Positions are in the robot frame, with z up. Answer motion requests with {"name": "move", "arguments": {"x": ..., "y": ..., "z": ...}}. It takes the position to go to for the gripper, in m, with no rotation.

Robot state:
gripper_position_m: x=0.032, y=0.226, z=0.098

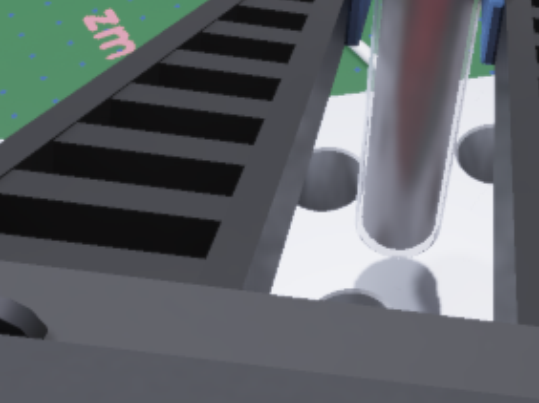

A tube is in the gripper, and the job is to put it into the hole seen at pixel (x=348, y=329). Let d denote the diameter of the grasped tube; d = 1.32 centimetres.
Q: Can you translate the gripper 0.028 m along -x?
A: {"name": "move", "arguments": {"x": 0.004, "y": 0.226, "z": 0.098}}

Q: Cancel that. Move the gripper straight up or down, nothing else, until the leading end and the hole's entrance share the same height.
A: {"name": "move", "arguments": {"x": 0.032, "y": 0.226, "z": 0.088}}
